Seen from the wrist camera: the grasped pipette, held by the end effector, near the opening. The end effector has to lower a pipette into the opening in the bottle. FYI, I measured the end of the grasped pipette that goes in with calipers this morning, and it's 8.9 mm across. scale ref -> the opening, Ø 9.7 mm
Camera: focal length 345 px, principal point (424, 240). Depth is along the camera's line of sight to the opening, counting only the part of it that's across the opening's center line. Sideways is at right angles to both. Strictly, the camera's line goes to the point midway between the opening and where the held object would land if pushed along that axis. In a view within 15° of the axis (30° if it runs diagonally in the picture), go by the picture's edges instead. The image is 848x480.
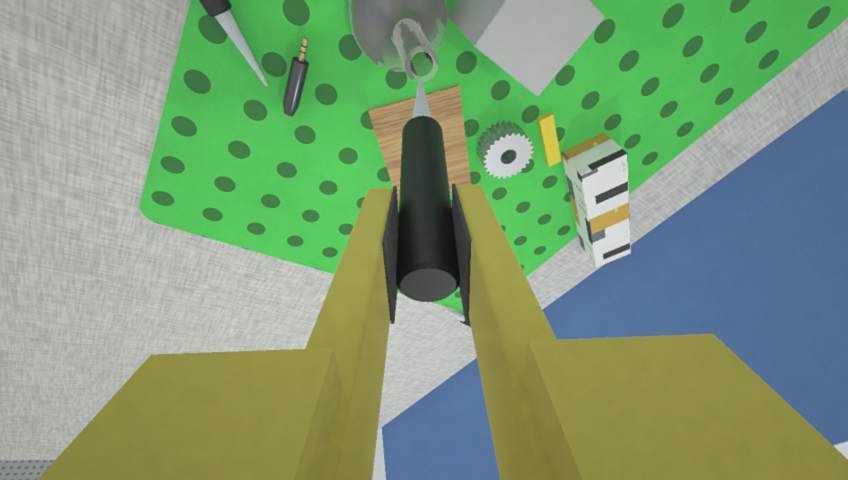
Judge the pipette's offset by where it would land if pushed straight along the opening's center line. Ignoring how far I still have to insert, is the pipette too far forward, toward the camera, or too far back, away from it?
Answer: It's too far back.
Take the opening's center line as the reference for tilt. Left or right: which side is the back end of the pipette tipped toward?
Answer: Left
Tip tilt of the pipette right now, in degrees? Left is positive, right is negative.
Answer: -8°
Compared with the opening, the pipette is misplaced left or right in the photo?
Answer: Left
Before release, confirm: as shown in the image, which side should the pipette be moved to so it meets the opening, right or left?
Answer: Right
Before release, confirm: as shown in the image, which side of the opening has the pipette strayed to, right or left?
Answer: Left
